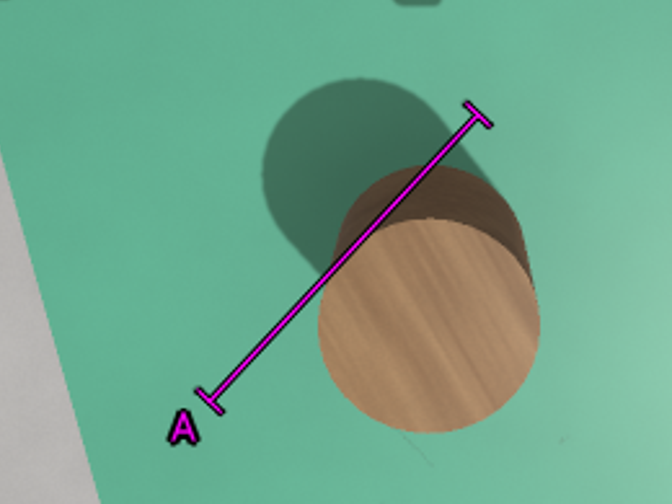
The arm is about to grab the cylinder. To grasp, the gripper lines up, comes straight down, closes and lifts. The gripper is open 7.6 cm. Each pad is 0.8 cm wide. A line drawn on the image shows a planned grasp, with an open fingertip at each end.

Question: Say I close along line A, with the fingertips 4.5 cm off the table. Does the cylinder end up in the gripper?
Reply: No.
